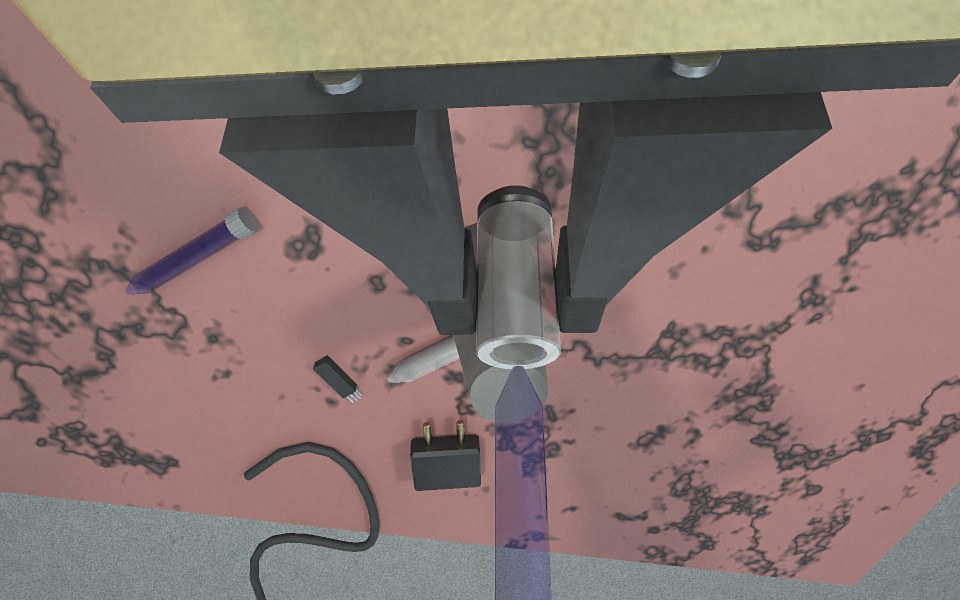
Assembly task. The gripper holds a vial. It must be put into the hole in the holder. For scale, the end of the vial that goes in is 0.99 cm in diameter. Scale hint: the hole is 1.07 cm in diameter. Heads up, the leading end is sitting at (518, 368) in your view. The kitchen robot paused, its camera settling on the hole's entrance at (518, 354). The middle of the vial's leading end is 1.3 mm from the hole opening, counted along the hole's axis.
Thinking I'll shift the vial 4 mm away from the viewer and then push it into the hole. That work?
No. That move goes the wrong way. Tilt the vial's rear end 3 degrees away from the viewer, pivoting on its leading end. Move the vial 4 mm toward the viewer. Then push it straight in.
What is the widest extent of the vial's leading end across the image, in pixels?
12 px
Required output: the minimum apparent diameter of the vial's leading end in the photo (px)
5 px
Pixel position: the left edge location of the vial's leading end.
(512, 368)
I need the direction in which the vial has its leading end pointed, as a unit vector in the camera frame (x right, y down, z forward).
[0.02, -0.85, 0.52]
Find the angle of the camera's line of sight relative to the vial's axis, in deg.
66 degrees
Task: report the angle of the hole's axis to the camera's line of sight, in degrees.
67 degrees
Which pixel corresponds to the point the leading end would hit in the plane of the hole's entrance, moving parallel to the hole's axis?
(518, 362)
